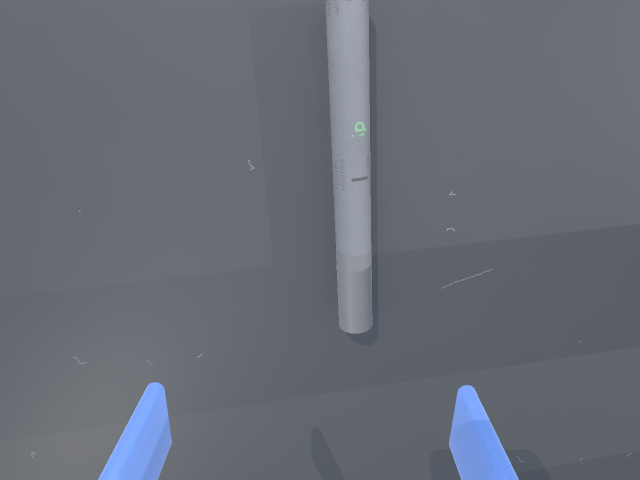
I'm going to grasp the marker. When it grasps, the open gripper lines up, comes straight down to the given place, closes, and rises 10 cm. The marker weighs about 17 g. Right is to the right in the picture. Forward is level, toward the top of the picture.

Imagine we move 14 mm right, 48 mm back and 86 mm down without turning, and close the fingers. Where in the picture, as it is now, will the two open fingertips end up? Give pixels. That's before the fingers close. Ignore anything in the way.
(263, 362) and (420, 363)

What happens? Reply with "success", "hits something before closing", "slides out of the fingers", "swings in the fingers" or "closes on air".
closes on air
